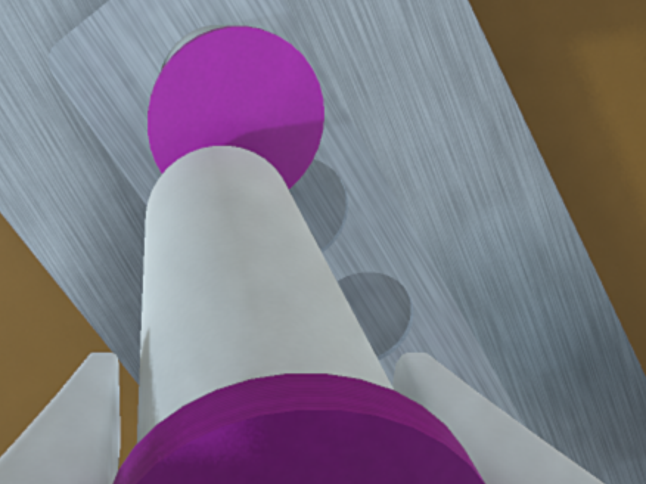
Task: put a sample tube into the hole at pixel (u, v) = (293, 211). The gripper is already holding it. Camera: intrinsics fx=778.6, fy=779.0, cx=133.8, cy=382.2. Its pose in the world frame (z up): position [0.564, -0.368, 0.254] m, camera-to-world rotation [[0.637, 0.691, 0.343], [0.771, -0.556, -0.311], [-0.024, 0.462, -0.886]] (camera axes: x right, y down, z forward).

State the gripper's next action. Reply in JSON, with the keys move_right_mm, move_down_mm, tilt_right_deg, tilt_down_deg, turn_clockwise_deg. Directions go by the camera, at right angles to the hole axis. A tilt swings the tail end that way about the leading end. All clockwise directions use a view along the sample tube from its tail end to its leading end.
{"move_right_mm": 23.4, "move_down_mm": 13.7, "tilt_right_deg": 0, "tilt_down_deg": -2, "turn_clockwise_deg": 0}
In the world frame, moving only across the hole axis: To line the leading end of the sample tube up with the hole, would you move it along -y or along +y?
+y
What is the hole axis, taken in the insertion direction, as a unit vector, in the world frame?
[0.00, 0.00, -1.00]
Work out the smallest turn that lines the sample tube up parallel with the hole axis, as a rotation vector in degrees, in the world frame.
[-1, -2, 0]
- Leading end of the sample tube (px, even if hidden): (218, 218)
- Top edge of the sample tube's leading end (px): (221, 152)
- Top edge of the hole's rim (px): (299, 156)
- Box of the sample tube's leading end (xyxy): [153, 152, 283, 279]
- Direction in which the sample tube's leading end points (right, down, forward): [0.03, -0.49, 0.87]
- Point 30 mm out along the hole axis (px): (316, 249)
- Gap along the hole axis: 5.56 cm
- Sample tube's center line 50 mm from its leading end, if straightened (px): (248, 332)
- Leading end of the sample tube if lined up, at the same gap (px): (341, 292)
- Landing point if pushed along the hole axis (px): (201, 154)
